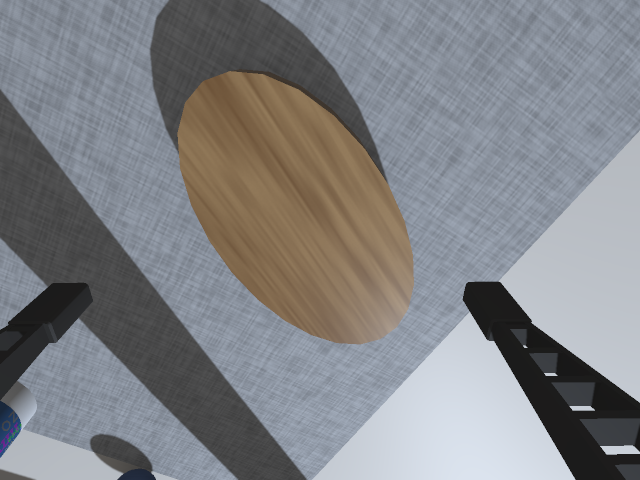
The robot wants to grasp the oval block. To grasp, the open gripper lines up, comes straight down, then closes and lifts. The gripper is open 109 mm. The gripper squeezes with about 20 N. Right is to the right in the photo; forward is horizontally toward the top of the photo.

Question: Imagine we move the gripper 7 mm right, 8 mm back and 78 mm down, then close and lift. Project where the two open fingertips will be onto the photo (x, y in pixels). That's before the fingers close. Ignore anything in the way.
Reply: (195, 215) and (418, 215)

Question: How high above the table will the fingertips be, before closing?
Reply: 9 mm

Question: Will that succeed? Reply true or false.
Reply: true
